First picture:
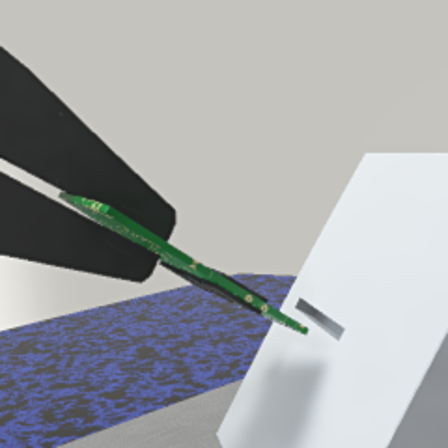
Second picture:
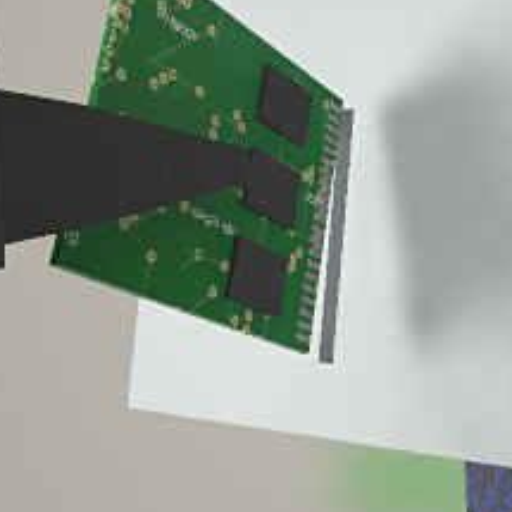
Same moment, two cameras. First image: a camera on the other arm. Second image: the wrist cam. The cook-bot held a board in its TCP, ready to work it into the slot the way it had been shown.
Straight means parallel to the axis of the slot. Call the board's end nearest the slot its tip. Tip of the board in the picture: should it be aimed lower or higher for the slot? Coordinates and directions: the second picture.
higher
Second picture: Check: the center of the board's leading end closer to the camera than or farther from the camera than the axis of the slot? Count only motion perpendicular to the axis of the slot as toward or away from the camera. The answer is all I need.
Closer
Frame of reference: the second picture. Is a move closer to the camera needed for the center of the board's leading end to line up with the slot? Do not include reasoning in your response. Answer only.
No
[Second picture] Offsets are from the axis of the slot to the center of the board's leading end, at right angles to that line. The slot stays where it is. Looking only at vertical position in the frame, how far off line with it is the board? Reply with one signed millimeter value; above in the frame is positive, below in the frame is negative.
+2 mm
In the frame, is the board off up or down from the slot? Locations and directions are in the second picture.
up
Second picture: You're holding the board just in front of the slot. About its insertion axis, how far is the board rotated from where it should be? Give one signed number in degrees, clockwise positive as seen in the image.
-6°
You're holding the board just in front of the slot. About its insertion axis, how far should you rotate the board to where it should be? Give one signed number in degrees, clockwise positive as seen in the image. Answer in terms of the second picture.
+6°
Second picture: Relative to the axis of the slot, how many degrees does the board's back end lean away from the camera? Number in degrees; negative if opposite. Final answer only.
5
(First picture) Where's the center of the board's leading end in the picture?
(264, 313)
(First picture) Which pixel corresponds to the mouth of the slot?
(317, 317)
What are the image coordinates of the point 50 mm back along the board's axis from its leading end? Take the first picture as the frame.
(84, 203)
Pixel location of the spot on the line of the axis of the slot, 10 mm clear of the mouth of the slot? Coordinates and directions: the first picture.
(281, 297)
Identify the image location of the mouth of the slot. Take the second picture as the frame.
(336, 234)
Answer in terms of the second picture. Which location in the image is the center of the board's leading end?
(323, 221)
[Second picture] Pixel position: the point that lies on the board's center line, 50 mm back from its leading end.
(99, 96)
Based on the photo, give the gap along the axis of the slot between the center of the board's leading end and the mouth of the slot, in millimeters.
12 mm
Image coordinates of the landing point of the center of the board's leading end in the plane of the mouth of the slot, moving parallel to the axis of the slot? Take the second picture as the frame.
(360, 227)
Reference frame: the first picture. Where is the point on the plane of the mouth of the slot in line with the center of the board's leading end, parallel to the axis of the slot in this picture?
(308, 336)
